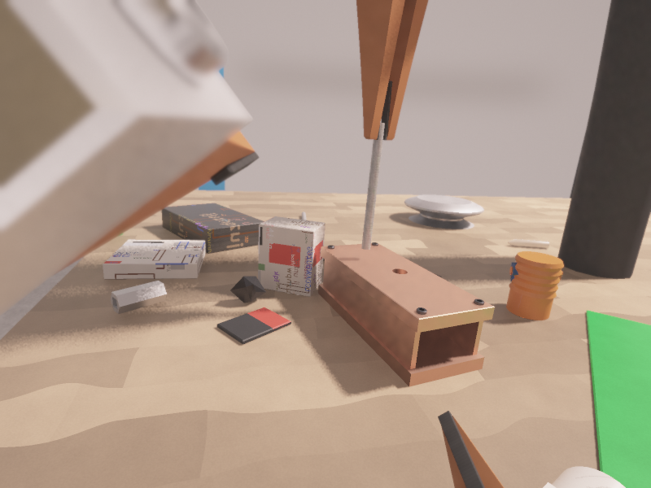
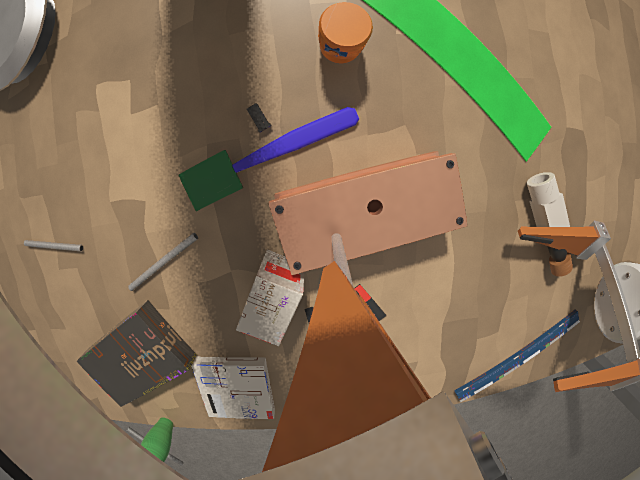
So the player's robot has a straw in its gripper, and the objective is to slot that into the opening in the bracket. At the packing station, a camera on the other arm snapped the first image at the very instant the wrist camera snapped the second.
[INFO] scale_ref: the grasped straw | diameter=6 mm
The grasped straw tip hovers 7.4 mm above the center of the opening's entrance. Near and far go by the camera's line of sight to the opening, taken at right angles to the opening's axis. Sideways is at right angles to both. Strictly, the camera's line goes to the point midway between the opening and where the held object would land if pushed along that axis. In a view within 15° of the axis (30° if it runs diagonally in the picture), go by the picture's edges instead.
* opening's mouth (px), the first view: [399, 271]
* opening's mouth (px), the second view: [375, 207]
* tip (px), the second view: [336, 238]
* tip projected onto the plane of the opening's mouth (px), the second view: [335, 234]
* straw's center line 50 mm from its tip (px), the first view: [374, 173]
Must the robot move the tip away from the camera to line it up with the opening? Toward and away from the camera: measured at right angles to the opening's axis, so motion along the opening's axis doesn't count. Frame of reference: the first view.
no
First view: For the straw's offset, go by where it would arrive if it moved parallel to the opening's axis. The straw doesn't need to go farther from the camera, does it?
No, it doesn't.
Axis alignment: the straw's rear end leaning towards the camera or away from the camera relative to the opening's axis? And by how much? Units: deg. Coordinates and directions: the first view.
away, 1.6°
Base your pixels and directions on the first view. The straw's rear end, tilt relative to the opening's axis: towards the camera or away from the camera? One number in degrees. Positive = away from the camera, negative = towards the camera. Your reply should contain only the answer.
+1.6
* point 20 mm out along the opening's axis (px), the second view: [381, 214]
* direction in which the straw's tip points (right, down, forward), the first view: [-0.08, 0.96, 0.26]
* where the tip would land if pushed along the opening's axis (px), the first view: [364, 258]
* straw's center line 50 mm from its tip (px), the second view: [342, 268]
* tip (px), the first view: [365, 248]
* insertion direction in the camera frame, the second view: [-0.02, -0.29, 0.96]
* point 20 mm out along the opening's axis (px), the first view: [403, 240]
